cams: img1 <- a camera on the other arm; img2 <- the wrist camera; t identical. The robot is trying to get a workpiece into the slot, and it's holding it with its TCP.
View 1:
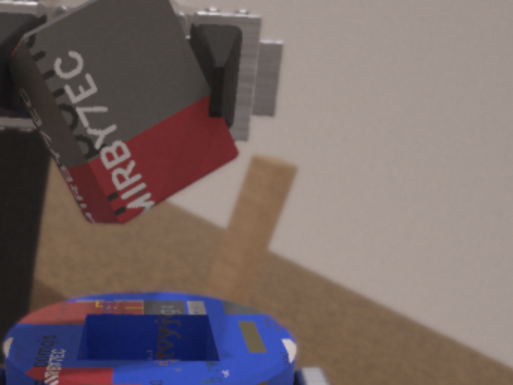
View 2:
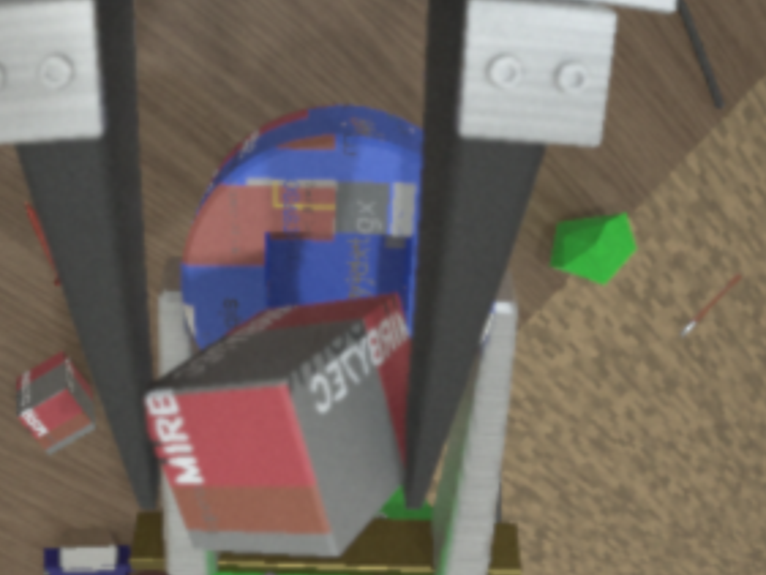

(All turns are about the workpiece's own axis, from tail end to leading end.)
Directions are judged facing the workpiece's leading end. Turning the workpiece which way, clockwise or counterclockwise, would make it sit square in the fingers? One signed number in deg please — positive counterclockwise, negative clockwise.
19.3
